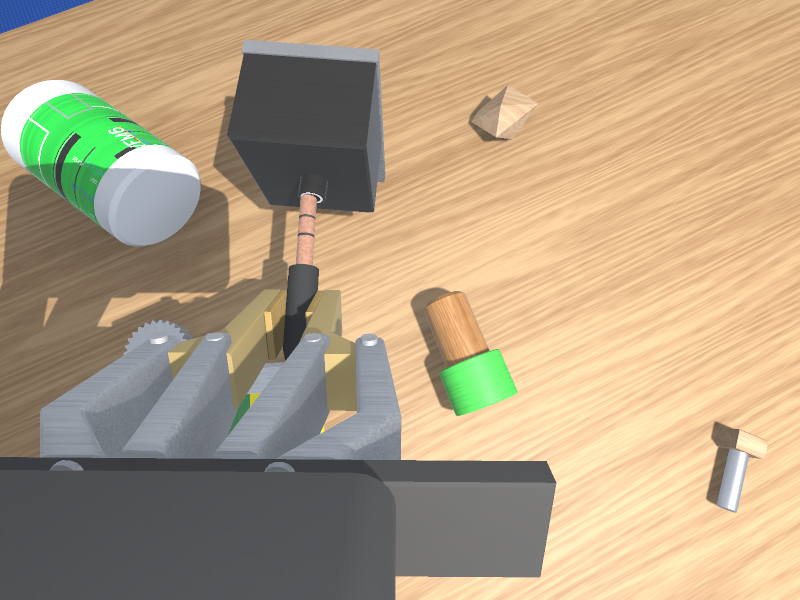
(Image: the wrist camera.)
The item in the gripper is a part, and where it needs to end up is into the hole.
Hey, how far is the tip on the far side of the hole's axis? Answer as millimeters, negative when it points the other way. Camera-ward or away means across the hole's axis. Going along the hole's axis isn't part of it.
-4
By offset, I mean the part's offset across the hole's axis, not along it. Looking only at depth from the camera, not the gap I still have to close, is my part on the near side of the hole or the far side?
It's on the near side.
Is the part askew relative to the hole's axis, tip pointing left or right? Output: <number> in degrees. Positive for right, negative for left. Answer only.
-4
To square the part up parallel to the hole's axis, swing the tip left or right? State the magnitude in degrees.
4° right
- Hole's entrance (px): x=311, y=198
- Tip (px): x=308, y=196
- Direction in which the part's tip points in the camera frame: [0.01, -0.97, 0.25]
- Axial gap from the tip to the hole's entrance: 2 mm
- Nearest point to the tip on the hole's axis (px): x=311, y=201
